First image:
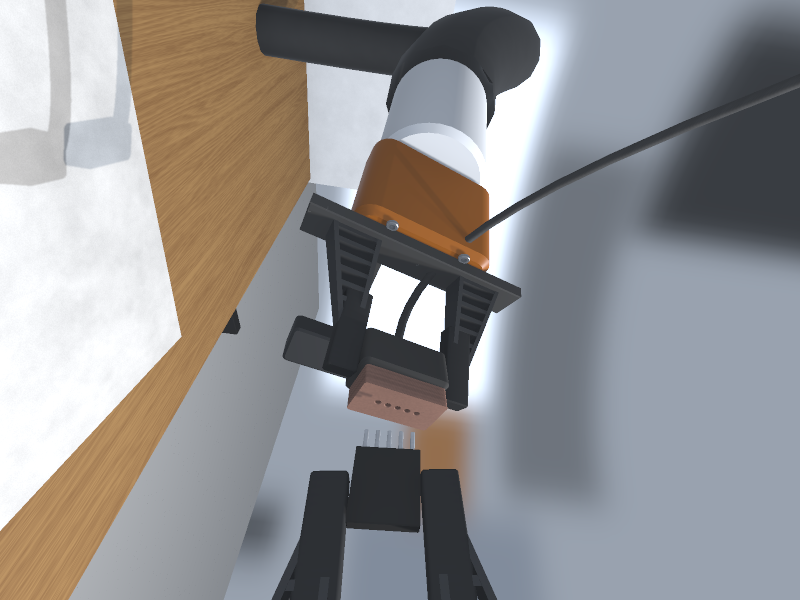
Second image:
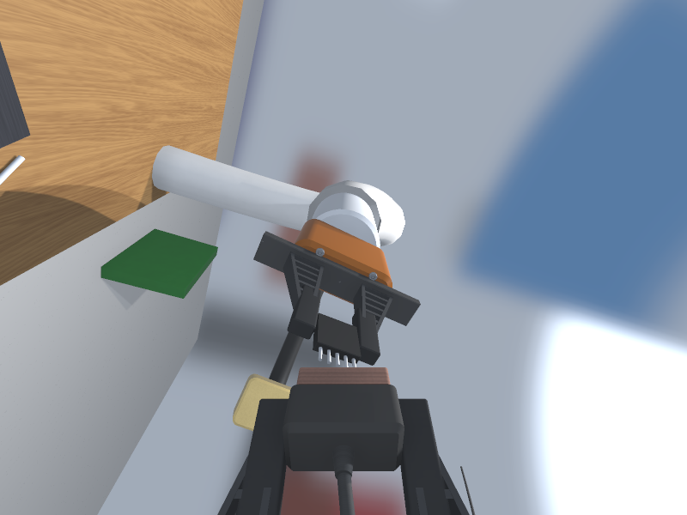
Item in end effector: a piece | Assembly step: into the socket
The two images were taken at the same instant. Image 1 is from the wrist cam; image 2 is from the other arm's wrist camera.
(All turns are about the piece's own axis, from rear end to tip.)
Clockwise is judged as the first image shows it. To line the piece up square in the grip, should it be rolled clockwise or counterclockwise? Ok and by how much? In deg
0°
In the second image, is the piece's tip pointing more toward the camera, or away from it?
toward
